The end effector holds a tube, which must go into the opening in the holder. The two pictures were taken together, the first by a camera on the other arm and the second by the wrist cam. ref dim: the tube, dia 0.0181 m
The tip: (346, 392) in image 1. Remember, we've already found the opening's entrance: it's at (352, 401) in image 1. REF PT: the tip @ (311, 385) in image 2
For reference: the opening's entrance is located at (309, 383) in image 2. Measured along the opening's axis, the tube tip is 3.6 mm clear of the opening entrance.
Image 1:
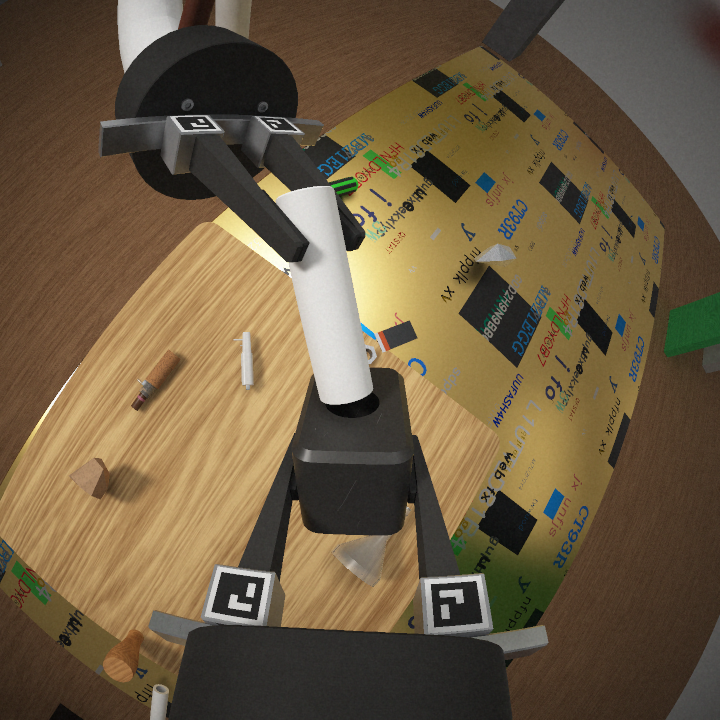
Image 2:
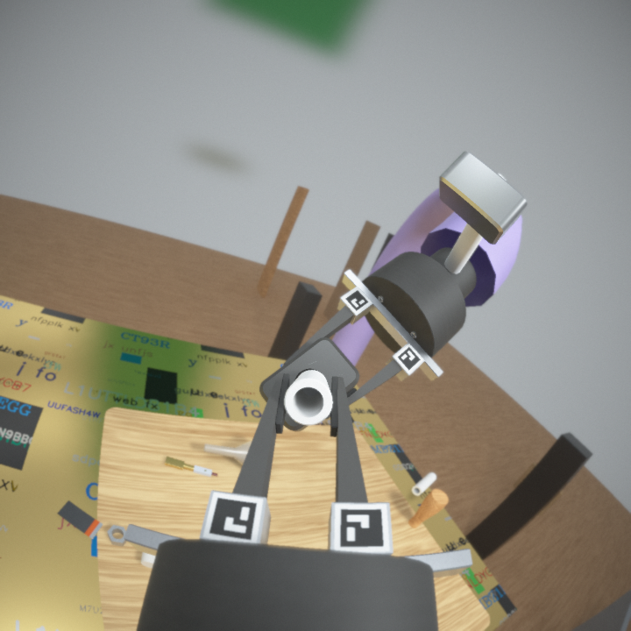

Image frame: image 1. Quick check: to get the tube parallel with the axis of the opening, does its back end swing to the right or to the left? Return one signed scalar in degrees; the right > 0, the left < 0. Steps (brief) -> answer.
Tip at (346, 392)
50 mm back along its center line: (314, 240)
If it were straight, that would be at (344, 238)
The difference has a component of 32.2 px to the left
At about 3.43 px/mm, that's 32.2 / 3.43 = 9.4 mm
Its back end leans asin(9.4 / 50) = 11° that way, so its tip points to the right
Answer: 11

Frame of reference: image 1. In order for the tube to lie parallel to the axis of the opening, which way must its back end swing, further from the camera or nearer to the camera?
nearer
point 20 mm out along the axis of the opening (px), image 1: (351, 347)
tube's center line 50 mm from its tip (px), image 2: (309, 397)
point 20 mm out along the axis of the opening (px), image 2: (309, 377)
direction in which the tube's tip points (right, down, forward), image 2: [0.01, 0.12, 0.99]
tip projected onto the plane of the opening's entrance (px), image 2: (311, 386)
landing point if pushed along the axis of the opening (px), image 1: (346, 401)
